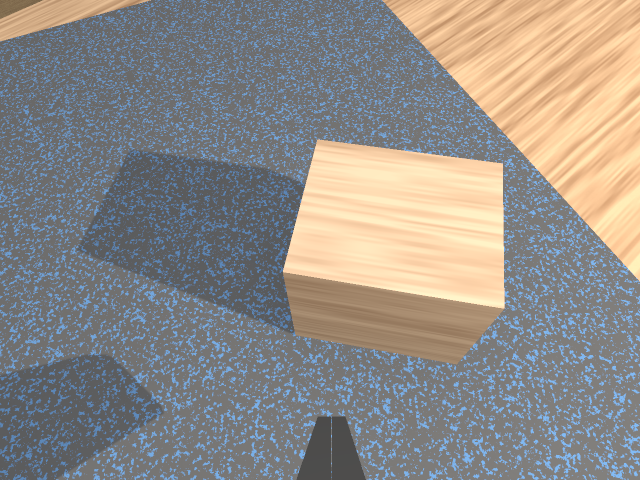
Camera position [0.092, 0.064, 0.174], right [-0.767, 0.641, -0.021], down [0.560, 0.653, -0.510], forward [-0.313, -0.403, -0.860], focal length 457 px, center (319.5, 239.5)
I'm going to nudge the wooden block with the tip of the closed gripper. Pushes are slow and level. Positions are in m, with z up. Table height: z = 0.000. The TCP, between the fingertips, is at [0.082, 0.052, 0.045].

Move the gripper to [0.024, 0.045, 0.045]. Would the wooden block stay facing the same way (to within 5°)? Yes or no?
No
